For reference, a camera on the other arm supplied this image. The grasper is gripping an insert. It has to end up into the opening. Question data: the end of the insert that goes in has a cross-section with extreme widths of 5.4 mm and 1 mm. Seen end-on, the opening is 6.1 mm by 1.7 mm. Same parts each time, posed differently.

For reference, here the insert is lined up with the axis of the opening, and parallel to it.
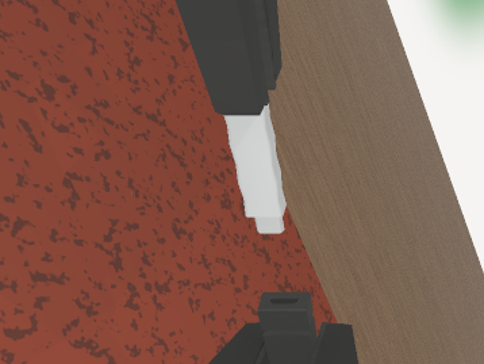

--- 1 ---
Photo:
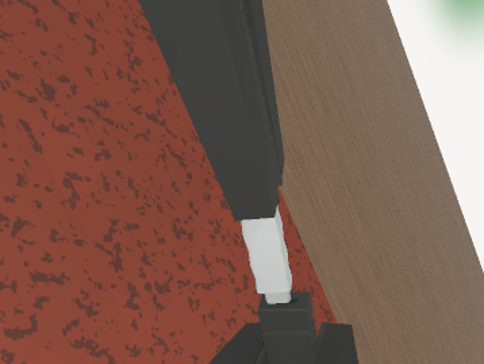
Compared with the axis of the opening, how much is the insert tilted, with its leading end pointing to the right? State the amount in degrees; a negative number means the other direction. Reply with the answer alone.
0
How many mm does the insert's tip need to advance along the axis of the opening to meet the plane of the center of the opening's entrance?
0.2 mm

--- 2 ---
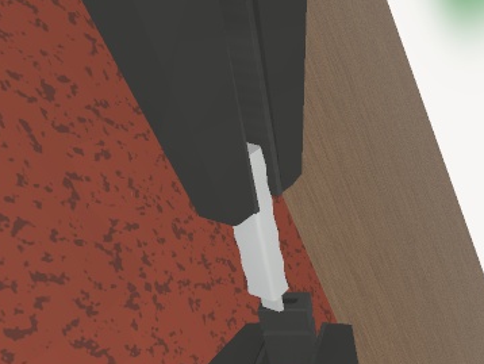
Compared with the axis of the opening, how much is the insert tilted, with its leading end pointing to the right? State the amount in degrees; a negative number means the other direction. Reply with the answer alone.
0
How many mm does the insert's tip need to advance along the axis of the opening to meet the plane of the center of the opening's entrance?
0.1 mm

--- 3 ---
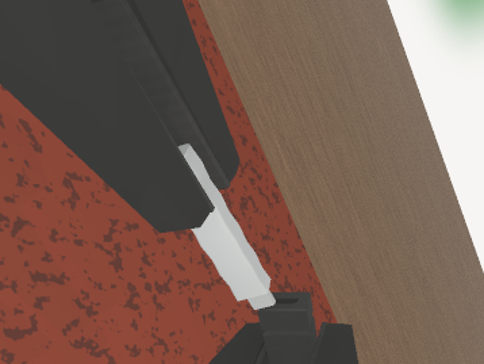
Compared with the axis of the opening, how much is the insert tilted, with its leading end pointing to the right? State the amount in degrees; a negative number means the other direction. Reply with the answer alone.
15
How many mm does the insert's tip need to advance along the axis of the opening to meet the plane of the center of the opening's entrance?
0.8 mm

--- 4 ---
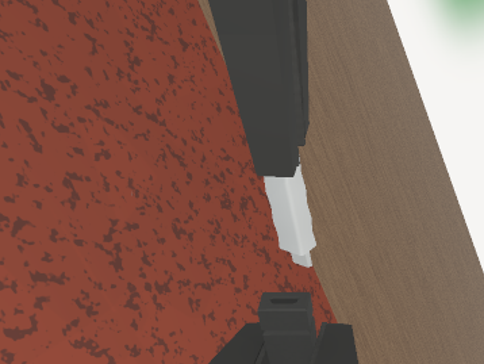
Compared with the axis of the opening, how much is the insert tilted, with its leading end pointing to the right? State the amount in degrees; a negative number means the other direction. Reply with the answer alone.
3
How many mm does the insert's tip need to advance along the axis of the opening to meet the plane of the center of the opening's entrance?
3.1 mm

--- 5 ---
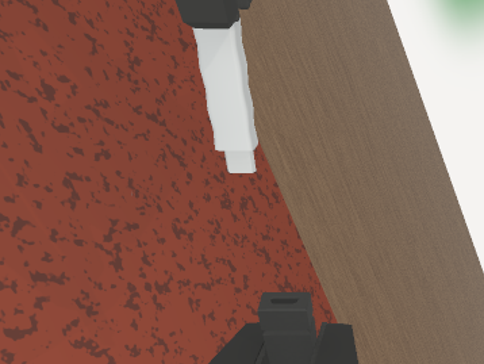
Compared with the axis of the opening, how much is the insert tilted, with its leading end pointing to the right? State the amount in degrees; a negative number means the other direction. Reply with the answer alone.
-3
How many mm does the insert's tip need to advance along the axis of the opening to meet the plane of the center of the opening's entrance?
28.7 mm
